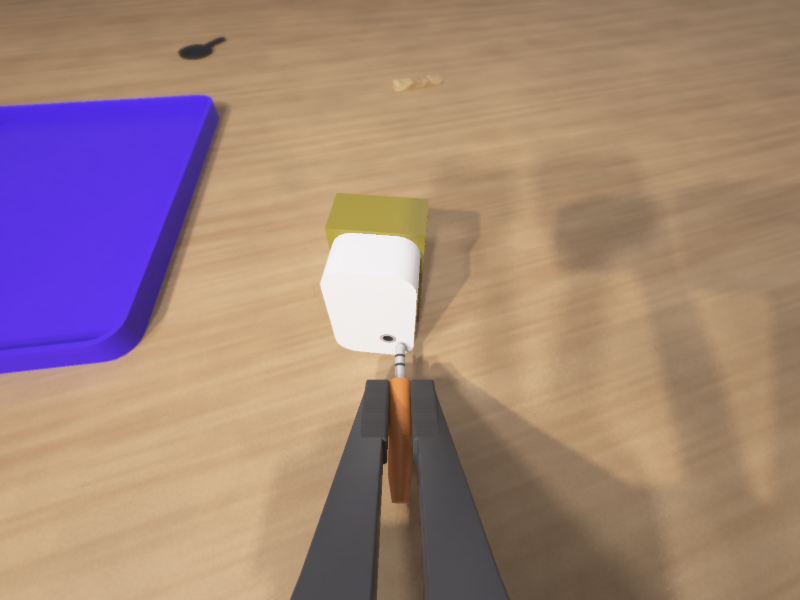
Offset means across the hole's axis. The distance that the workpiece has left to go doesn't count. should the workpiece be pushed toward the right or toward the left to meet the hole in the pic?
toward the left

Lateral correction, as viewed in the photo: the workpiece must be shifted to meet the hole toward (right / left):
Left

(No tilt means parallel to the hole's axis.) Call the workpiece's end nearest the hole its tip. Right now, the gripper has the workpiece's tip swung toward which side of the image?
Left

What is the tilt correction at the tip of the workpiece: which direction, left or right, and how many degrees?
Right, 6°
